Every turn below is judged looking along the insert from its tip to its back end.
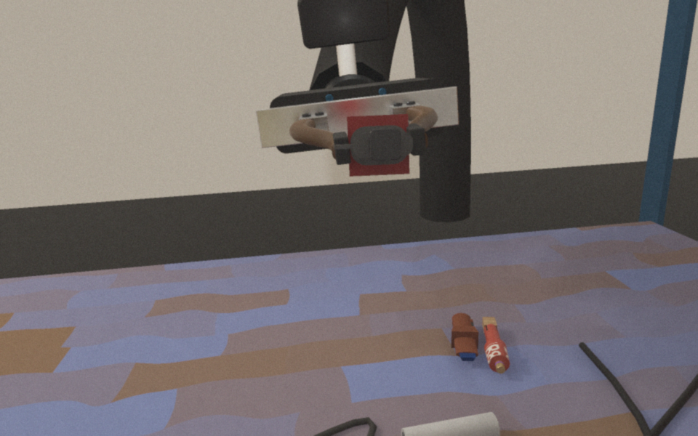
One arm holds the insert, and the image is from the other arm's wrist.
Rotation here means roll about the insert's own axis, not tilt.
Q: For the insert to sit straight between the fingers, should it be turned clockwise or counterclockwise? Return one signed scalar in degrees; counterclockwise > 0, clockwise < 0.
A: 4.3
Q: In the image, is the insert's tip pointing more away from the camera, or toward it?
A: Toward
